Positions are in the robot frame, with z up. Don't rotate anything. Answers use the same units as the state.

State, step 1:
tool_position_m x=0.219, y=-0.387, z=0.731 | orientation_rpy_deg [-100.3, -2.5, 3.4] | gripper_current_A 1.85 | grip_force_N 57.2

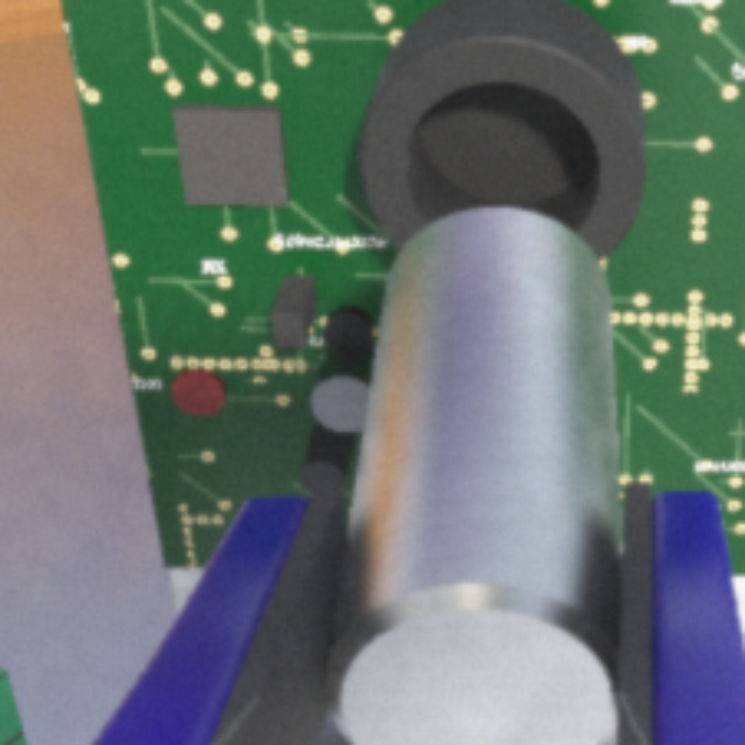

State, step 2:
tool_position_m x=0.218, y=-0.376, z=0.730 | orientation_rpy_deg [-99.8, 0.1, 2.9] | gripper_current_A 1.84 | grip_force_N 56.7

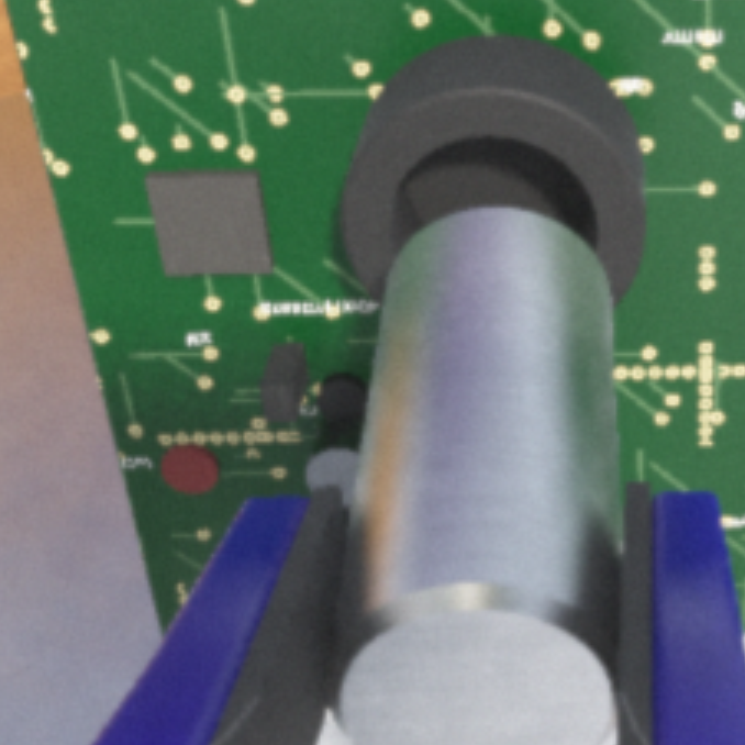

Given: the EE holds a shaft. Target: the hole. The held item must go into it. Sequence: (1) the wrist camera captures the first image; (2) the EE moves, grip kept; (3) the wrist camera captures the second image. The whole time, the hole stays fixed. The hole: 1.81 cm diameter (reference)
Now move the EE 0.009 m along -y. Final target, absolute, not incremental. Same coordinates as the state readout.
x=0.218, y=-0.385, z=0.730
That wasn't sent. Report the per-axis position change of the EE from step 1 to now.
x=-0.001, y=0.011, z=-0.001
